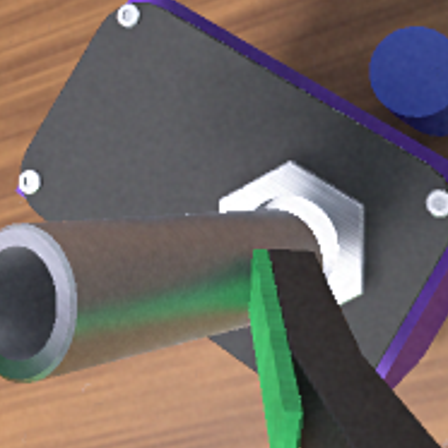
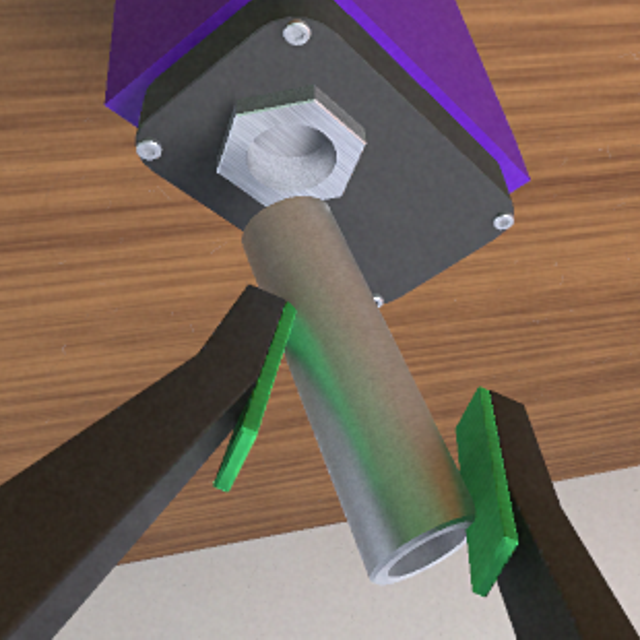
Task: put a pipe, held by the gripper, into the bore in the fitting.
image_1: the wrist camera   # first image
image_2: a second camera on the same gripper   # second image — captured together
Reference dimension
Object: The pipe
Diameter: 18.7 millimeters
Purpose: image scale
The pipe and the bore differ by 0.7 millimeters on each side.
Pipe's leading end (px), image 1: (276, 261)
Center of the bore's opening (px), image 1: (288, 245)
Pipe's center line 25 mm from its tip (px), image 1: (199, 273)
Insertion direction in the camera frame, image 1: [0.28, 0.18, 0.94]
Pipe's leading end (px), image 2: (287, 228)
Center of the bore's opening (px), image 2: (291, 158)
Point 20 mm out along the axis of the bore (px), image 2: (293, 222)
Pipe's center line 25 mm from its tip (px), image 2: (331, 330)
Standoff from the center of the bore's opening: 22.7 mm
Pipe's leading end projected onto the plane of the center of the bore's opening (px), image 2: (285, 154)
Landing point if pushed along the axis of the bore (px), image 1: (296, 249)

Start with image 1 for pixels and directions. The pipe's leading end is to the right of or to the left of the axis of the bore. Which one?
Right

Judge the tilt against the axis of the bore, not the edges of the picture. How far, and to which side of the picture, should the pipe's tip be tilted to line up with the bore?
19° to the left

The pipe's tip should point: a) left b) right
a
